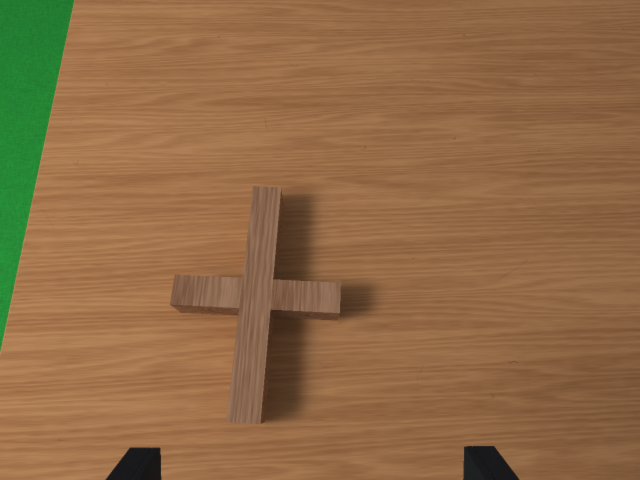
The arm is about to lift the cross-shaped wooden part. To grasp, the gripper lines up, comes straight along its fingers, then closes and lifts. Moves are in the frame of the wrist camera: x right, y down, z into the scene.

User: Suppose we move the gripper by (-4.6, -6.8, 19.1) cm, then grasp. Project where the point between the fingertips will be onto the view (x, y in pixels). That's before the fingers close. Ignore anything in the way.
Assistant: (248, 225)

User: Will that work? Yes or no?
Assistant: Yes
